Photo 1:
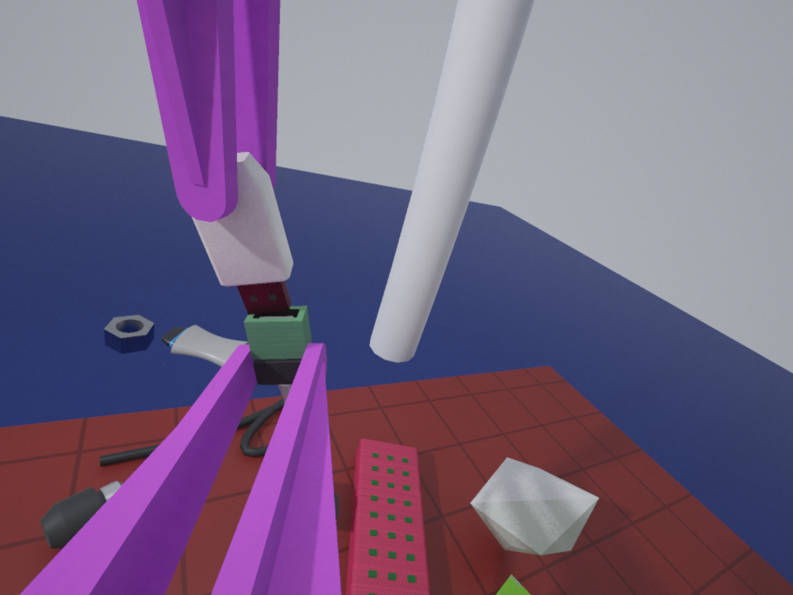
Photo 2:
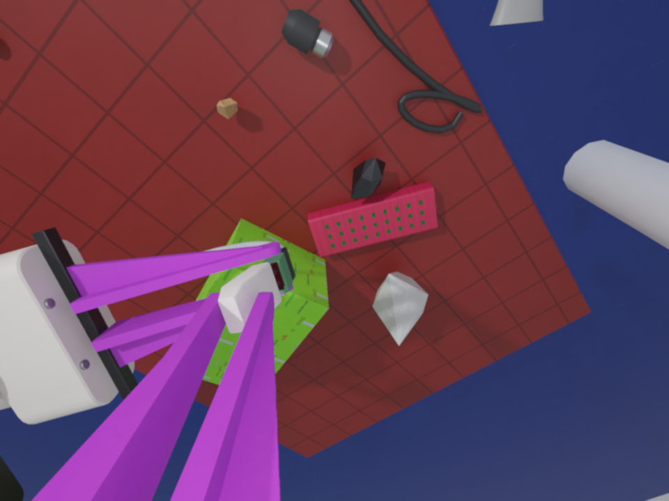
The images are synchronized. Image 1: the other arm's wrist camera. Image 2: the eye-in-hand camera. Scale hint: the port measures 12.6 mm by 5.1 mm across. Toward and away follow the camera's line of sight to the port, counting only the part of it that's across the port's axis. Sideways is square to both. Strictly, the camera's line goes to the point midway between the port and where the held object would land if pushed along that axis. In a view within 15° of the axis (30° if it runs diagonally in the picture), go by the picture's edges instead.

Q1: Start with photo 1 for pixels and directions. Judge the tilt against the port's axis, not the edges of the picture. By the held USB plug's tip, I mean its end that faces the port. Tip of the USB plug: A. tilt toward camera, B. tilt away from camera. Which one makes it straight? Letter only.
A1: A
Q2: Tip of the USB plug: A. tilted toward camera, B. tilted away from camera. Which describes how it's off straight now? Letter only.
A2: B
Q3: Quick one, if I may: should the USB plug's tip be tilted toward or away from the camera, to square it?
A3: Toward
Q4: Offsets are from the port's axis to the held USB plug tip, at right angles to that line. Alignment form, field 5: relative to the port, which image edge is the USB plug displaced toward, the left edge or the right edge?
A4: Left edge
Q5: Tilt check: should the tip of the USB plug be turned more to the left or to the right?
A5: left
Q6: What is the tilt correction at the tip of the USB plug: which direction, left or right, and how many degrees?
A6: Left, 7°
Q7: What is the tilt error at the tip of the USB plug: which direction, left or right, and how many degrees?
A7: Right, 7°
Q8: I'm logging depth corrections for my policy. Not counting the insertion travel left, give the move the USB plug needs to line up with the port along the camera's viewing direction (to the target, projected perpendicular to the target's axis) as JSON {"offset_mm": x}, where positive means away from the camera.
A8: {"offset_mm": -2.0}
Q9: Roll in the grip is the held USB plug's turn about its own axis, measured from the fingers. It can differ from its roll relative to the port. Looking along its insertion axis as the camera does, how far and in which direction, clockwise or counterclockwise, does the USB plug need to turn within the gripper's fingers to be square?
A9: It needs to turn 16° clockwise in the fingers.
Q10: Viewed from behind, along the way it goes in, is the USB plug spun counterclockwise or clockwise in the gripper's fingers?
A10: counterclockwise
